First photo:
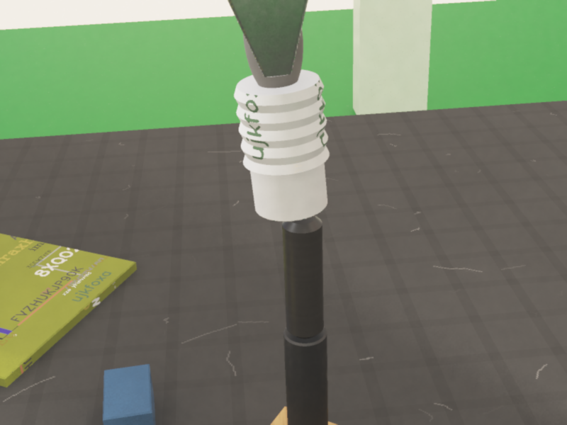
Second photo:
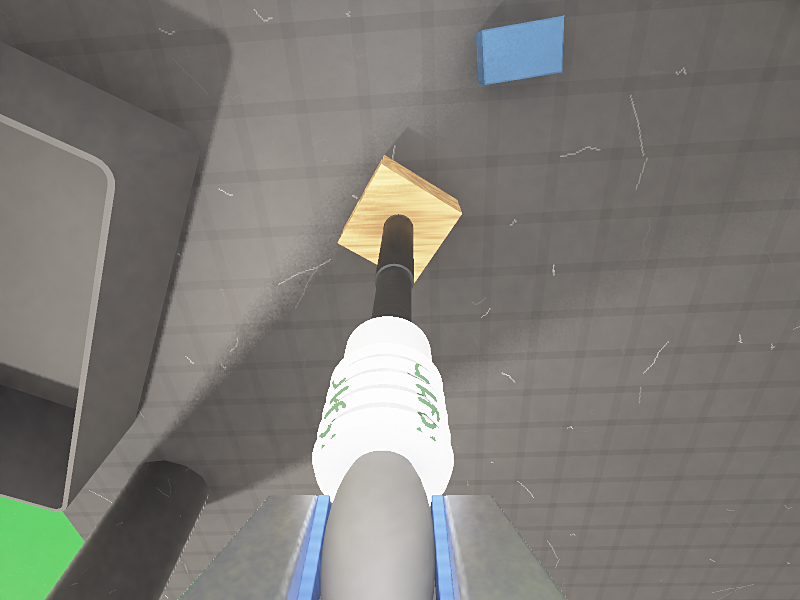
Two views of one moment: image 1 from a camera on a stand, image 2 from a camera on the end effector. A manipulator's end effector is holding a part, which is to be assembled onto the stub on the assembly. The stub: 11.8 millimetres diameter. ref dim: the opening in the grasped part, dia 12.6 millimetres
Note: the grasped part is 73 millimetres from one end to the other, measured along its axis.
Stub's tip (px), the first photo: [301, 217]
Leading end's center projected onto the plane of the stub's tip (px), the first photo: [291, 217]
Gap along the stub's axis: 4 mm
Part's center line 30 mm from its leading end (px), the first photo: [280, 107]
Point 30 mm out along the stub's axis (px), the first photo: [299, 121]
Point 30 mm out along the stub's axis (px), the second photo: [381, 443]
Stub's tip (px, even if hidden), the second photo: [388, 352]
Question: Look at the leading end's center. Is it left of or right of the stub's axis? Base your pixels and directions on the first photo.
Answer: Left
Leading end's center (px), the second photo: [388, 353]
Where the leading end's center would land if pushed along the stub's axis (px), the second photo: [389, 343]
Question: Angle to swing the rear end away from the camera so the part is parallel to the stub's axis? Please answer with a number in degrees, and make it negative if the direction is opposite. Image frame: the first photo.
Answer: -1
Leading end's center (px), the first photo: [291, 205]
